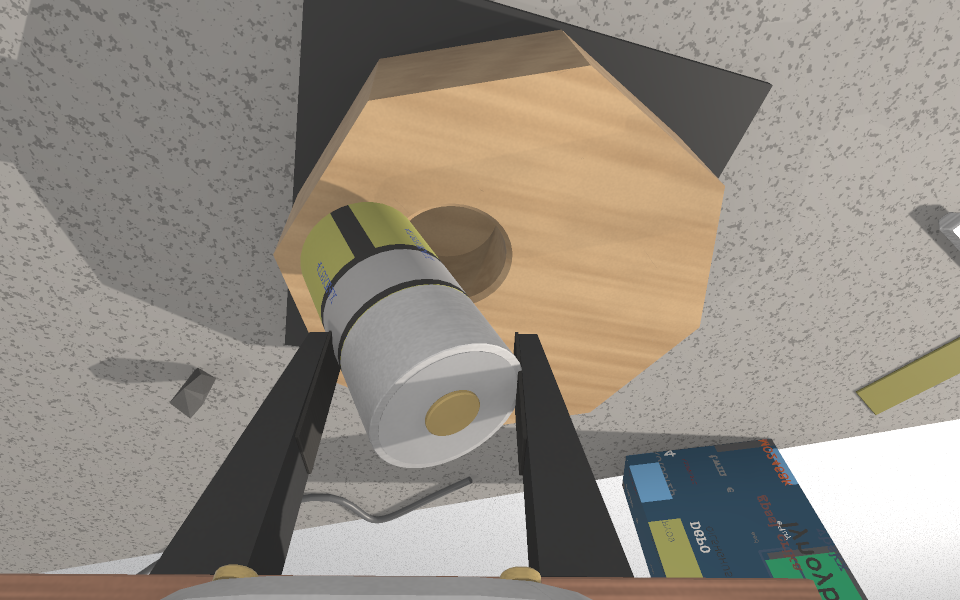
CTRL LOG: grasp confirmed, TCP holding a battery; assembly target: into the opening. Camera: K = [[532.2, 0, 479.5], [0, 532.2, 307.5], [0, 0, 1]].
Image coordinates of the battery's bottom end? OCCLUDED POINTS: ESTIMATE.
(361, 256)

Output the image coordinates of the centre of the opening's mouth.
(450, 259)

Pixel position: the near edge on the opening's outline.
(456, 209)

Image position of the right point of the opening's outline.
(506, 263)

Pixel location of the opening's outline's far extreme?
(445, 303)

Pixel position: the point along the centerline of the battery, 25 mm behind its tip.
(391, 307)

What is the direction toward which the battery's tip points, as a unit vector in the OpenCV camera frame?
[-0.44, -0.57, 0.70]

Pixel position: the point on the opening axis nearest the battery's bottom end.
(451, 277)

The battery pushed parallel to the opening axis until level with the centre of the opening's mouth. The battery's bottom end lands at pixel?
(364, 238)

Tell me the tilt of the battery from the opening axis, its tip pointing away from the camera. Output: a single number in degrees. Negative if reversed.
3

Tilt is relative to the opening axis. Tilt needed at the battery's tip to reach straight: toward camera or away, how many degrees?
Toward, 3°

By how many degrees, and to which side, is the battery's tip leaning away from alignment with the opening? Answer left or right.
22 degrees, left

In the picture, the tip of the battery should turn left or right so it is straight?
right

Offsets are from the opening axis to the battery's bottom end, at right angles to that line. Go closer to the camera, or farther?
Farther.

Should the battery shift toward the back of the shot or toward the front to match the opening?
Toward the back
